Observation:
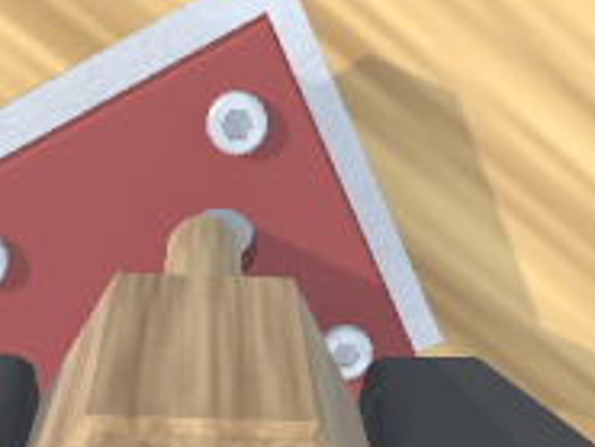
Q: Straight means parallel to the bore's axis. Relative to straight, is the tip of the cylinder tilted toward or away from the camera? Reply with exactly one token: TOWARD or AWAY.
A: TOWARD

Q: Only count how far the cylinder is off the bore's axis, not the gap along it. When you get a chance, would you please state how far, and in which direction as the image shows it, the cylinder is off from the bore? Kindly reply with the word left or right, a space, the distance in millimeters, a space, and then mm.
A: left 1.3 mm
